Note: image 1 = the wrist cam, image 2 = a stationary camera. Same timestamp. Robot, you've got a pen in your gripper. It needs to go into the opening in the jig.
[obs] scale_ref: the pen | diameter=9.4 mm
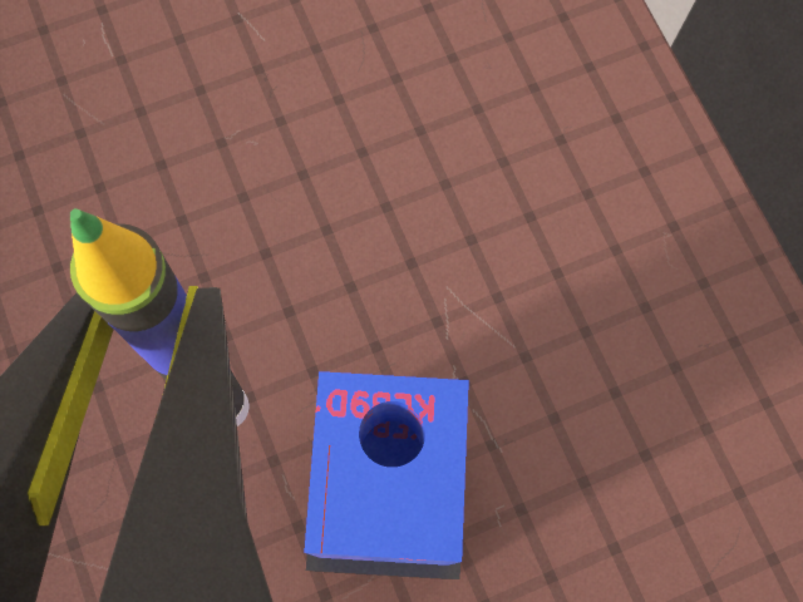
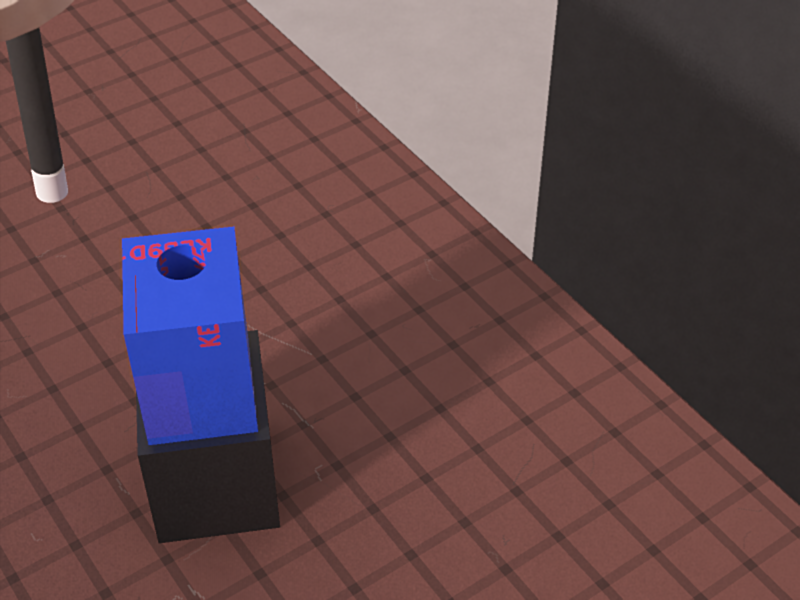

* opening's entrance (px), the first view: (392, 433)
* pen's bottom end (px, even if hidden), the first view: (226, 407)
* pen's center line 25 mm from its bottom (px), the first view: (211, 388)
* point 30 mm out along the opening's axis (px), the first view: (393, 413)
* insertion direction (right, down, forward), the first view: [-0.02, 0.28, 0.96]
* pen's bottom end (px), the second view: (52, 194)
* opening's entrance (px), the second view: (181, 262)
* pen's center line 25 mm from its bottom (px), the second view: (40, 130)
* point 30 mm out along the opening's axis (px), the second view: (169, 193)
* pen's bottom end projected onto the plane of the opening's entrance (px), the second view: (73, 277)
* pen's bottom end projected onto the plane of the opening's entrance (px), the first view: (250, 432)

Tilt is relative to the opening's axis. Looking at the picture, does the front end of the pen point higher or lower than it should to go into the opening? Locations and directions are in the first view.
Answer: higher

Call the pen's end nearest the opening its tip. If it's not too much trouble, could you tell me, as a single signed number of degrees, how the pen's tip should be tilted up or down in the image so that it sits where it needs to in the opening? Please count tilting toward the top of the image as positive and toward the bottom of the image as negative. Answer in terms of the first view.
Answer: -2°
